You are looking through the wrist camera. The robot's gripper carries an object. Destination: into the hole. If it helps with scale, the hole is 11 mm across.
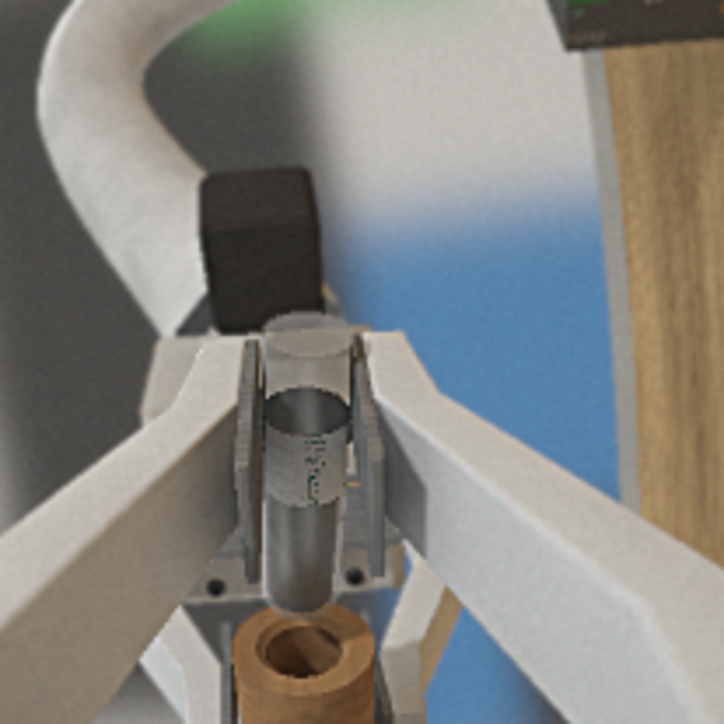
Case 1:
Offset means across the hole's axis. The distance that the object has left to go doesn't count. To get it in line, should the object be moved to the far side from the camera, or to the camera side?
To the camera side, 3.0 mm.
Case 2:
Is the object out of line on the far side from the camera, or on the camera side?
On the far side from the camera, 3.0 mm.
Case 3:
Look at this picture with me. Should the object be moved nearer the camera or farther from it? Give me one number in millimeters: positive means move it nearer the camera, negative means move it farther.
+3.0 mm
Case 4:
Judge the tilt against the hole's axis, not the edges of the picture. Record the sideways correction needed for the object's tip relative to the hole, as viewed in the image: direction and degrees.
Right, 4°
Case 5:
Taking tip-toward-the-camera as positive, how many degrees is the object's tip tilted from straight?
-6 degrees
